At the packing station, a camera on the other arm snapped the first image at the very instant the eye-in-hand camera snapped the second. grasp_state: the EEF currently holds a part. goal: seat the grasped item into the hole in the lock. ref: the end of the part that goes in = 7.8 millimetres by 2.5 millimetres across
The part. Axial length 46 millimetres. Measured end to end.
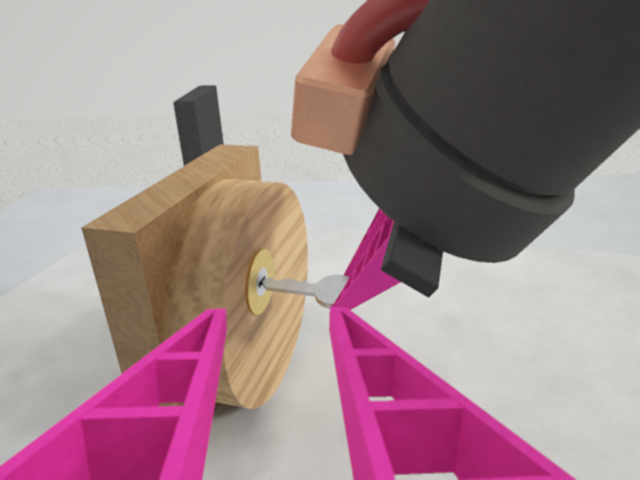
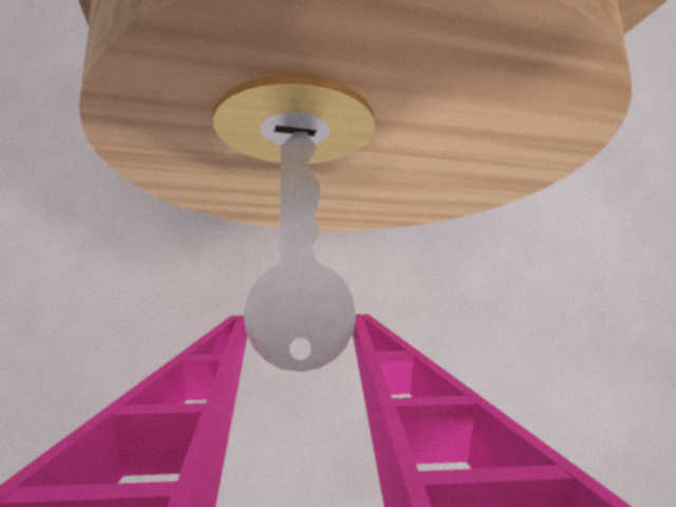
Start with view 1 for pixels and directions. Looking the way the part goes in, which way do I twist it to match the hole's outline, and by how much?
Clockwise, 10°
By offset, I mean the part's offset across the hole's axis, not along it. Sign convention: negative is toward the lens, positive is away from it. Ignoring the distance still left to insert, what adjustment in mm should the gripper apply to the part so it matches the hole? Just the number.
-2
